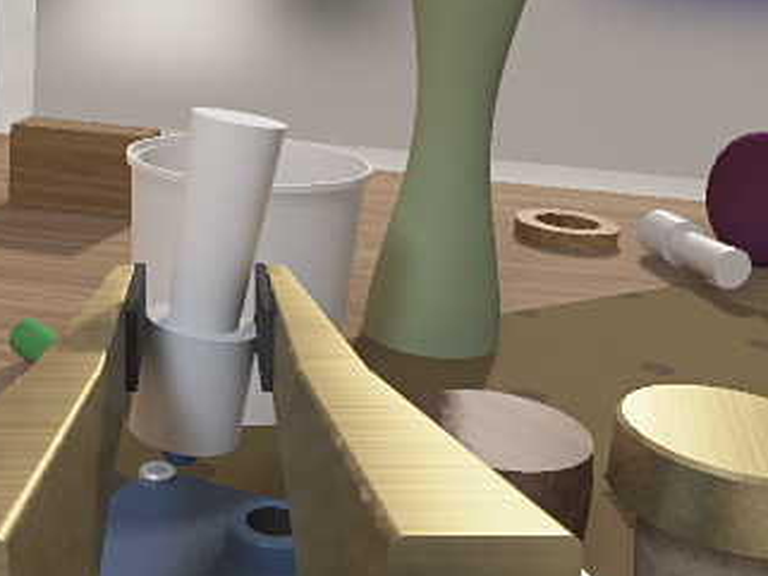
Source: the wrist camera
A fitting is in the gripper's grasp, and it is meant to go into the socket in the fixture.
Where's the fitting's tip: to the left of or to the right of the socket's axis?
Left

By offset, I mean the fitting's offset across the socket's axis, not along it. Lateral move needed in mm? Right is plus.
16.4 mm

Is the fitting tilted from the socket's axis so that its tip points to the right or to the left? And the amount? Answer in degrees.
6° left

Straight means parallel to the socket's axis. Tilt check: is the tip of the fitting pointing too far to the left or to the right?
left

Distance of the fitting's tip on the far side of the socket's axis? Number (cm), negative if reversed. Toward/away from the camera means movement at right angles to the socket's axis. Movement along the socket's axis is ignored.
0.44

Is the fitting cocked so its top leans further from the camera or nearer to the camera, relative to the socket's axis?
Further

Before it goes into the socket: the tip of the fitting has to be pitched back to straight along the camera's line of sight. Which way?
Away from the lens
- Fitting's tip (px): (178, 460)
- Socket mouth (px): (274, 521)
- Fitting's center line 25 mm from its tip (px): (204, 316)
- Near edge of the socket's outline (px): (274, 536)
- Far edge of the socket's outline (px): (274, 506)
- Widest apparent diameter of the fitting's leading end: 28 px
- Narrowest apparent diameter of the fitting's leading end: 12 px
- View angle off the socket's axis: 61°
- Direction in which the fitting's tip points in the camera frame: [-0.17, 0.97, 0.18]

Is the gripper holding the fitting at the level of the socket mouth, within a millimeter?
No
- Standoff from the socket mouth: 0.72 cm
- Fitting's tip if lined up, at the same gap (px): (278, 480)
